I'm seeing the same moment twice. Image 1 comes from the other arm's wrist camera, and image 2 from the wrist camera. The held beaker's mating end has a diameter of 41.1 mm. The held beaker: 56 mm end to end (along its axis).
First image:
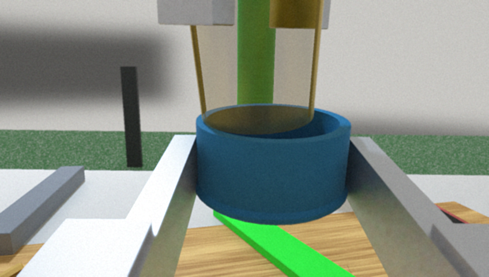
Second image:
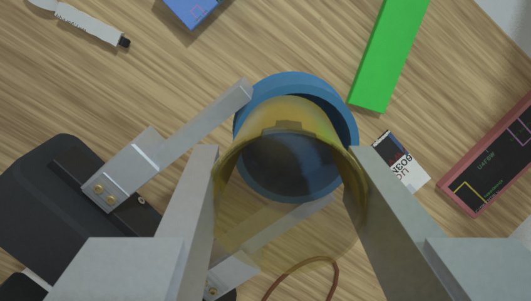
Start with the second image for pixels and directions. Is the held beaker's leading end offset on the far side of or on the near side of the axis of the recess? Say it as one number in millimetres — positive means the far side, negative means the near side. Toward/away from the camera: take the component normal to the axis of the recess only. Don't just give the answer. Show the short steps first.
The second image: leading end at (287, 141), recess at (296, 147)
The first image: leading end at (257, 114), recess at (272, 118)
Let g be the gap along the axis, d the offset away from the second image's camera, and s the offset to the right in the second image
s ≈ -3.1 mm
In the second image it looks -3.8 mm out along the axis: 0.36 g + 0.93 d + 0.02 s = -3.8
In the first image it looks 1.6 mm out along the axis: 0.97 g - 0.08 d + 0.23 s = 1.6
Solving: g = 2.0 mm, d = -4.8 mm
Answer: -4.8

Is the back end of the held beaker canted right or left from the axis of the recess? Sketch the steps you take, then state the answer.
Leading end at (287, 141)
50 mm back along its center line: (285, 197)
If it were straight, that would be at (300, 195)
The difference has a component of 14.8 px left
At about 3.25 px/mm, that's 14.8 / 3.25 = 4.6 mm
Its back end leans asin(4.6 / 50) = 5° that way, so its leading end points right
Answer: left

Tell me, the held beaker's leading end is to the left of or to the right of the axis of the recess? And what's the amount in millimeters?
left, 3.1 mm
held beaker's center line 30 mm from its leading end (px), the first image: (255, 29)
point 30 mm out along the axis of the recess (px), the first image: (275, 35)
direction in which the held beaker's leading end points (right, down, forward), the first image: [0.04, 0.92, 0.38]
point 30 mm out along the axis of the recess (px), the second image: (304, 176)
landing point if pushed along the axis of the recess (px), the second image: (286, 139)
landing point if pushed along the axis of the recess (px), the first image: (257, 119)
